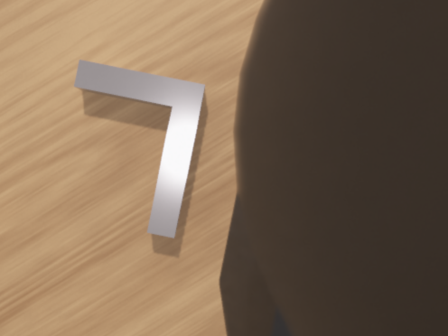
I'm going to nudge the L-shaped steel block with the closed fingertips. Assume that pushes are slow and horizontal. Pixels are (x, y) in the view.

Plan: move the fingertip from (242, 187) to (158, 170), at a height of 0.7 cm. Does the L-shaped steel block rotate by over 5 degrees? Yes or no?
Yes
